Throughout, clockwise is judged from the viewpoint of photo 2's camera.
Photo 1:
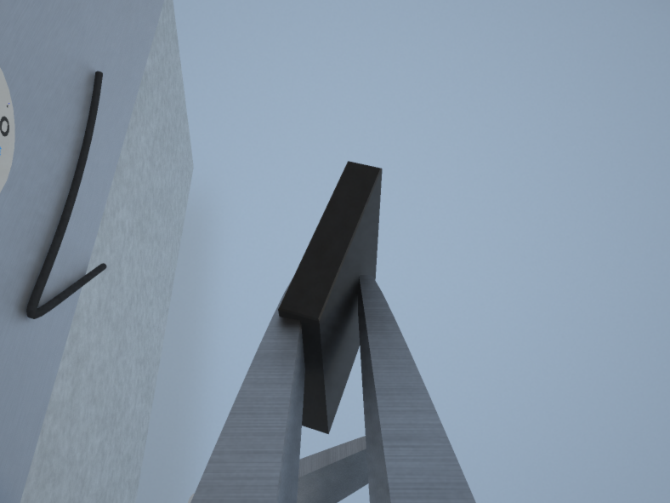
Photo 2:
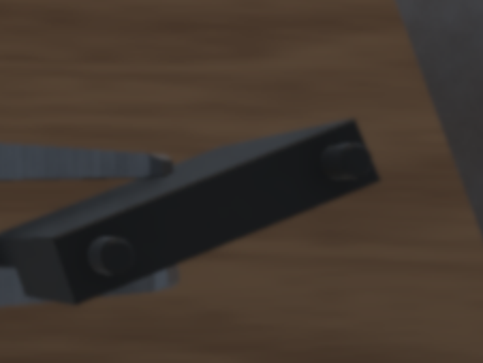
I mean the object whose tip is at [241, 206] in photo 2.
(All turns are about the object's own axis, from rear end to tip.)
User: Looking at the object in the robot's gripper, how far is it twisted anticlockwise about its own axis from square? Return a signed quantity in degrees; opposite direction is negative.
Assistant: 19
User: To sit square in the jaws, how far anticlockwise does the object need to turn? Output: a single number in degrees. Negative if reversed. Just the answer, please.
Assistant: -19
